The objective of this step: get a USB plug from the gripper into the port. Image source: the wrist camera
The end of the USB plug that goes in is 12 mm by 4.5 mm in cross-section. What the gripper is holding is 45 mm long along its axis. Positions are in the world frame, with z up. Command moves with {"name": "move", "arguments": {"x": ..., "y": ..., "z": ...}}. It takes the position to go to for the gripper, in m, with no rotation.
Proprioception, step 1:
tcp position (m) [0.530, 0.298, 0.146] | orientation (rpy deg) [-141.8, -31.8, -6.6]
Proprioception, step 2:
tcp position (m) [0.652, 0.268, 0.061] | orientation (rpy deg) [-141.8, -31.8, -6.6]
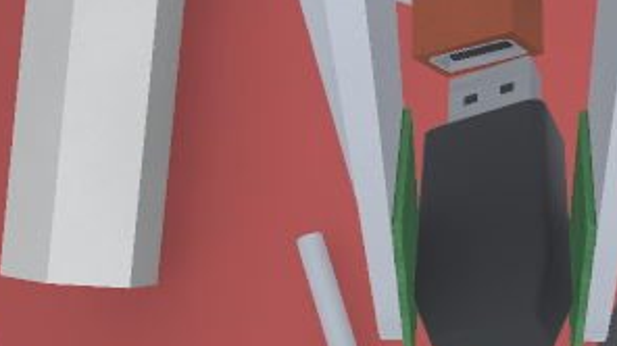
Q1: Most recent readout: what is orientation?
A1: [-141.8, -31.8, -6.6]
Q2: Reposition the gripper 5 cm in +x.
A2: {"name": "move", "arguments": {"x": 0.702, "y": 0.268, "z": 0.061}}
